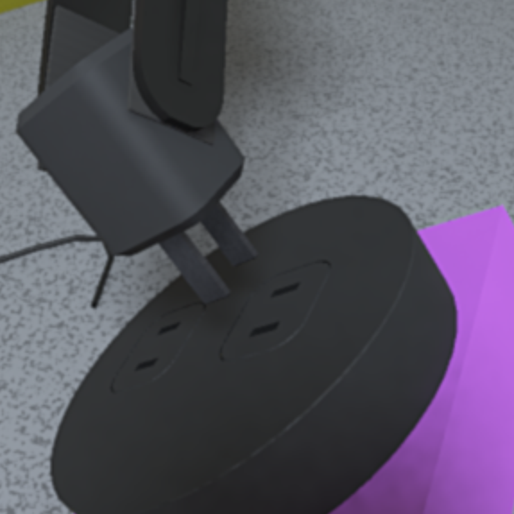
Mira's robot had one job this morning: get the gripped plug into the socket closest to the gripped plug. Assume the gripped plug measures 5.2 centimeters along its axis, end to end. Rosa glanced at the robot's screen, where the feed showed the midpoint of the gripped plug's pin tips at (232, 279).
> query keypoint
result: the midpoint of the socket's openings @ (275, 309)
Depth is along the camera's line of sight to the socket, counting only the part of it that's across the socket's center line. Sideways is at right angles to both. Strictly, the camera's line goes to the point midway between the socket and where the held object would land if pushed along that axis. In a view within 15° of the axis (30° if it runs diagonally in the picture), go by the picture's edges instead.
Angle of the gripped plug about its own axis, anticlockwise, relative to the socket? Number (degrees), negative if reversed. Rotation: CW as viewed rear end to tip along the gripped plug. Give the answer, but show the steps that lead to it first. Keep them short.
Across its tip, its midline runs from (222, 283) to (243, 275)
Matched to the socket, that would run from (221, 283) to (244, 275)
So it's rolled about 2° clockwise
So: -2

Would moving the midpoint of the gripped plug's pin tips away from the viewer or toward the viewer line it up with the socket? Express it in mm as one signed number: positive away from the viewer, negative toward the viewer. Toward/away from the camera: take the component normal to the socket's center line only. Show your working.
Tip at (232, 279), socket at (275, 309)
Gap along the axis ≈ 12.4 mm
Pushed straight in, it lands at (267, 323)
Its miss has a component of 6.9 px toward the viewer
Scale that way ≈ 2.0 px/mm
Offset = 6.9 / 2.0 = 3.4 mm
So: 3.4

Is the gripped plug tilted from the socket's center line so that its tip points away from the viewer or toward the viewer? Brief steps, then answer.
If it were straight, the gripped plug would be seen about 69° from end-on
It's seen about 72° from end-on
Its rear end leans 72 - 69 = 3° away from the viewer, so its tip points toward the viewer
So: toward

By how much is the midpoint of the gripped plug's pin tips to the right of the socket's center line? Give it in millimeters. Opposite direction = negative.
-3.1

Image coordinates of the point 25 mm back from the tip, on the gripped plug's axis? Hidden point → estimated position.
(158, 180)

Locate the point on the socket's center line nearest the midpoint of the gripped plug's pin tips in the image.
(241, 265)
